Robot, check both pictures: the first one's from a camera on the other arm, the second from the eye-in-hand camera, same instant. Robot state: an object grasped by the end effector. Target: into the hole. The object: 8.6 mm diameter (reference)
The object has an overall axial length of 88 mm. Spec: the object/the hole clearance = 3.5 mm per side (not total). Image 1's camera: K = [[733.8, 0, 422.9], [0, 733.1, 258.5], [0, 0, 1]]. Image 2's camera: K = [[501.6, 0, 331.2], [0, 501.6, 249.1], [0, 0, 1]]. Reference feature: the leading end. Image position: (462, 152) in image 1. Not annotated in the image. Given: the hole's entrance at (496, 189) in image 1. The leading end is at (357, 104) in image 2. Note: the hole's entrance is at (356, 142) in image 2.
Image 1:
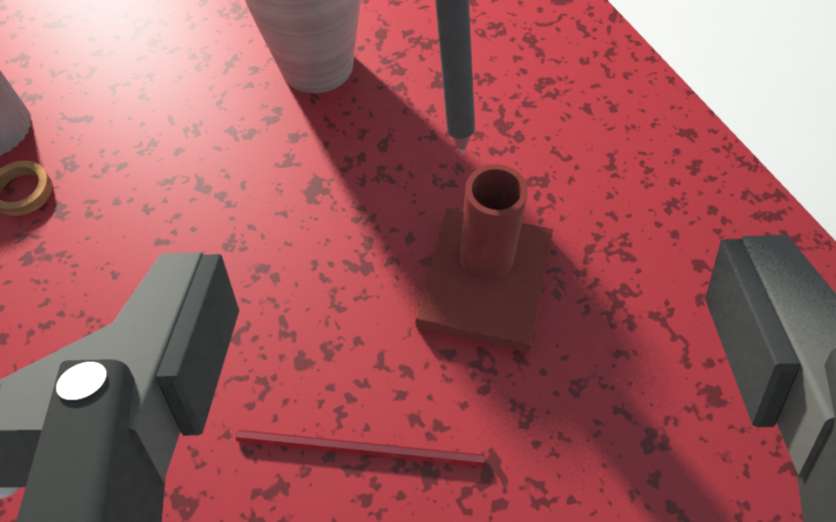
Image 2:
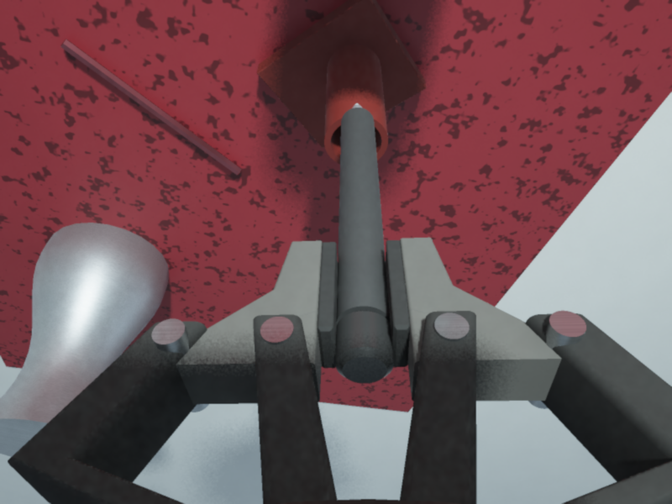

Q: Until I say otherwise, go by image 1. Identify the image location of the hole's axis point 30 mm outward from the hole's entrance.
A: (505, 127)
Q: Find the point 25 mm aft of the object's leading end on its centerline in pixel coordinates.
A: (458, 93)
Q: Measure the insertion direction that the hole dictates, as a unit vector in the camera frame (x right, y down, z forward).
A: [0.00, 0.49, 0.87]
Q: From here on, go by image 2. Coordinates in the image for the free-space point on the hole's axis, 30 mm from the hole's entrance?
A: (358, 210)
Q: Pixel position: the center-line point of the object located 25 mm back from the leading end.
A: (358, 150)
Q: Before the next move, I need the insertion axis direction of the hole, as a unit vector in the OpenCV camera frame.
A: [0.01, -0.75, 0.66]
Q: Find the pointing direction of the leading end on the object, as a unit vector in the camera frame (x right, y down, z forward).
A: [0.03, -0.66, 0.75]
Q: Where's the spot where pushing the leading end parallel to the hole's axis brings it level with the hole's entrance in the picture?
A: (356, 97)
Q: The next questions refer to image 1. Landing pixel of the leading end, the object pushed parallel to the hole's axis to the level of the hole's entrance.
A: (462, 159)
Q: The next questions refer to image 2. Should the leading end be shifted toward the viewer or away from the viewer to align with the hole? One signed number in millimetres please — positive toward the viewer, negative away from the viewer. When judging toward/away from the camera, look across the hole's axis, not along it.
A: -15.5
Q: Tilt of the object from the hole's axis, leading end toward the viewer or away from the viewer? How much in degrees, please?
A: away, 7°
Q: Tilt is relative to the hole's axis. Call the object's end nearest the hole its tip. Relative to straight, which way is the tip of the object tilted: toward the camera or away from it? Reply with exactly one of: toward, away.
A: away
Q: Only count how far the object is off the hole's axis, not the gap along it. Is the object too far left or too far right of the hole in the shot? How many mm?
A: Right, 0.6 mm
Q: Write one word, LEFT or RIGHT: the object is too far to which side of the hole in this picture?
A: RIGHT
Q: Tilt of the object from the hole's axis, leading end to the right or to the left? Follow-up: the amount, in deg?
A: 0°
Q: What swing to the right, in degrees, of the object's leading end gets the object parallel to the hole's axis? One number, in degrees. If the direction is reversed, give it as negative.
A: 0
